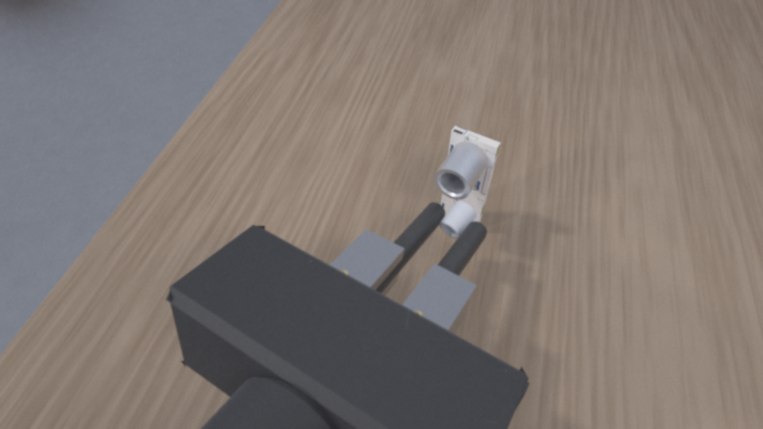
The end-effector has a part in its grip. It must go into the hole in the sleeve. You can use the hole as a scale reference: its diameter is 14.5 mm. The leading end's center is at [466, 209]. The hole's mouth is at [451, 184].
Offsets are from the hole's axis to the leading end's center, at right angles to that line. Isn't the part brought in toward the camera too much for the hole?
No
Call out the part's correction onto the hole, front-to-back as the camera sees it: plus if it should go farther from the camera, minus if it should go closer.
-8 mm
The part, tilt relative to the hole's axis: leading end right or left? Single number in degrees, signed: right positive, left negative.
6
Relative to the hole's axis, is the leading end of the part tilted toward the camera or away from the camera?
Toward
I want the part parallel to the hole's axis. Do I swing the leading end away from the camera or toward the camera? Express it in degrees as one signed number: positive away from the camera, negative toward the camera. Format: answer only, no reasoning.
14
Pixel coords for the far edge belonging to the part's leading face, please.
[463, 213]
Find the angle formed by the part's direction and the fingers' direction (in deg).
26
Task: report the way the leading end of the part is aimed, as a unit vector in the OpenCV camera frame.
[0.63, -0.71, 0.31]
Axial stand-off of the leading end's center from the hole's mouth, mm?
3 mm
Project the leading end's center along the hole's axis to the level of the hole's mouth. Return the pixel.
[468, 206]
